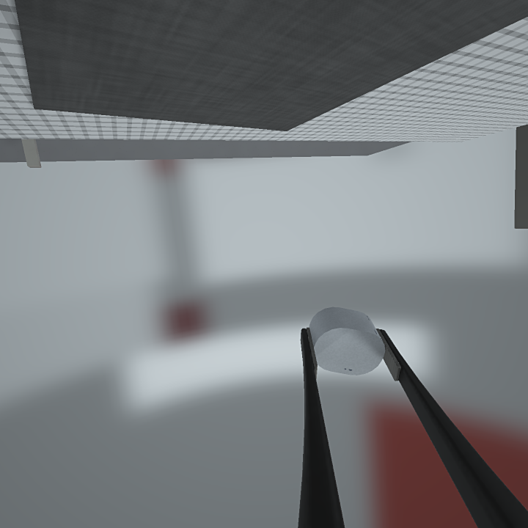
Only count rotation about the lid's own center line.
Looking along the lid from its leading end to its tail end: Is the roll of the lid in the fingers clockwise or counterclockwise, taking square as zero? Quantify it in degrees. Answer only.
12.2° counterclockwise
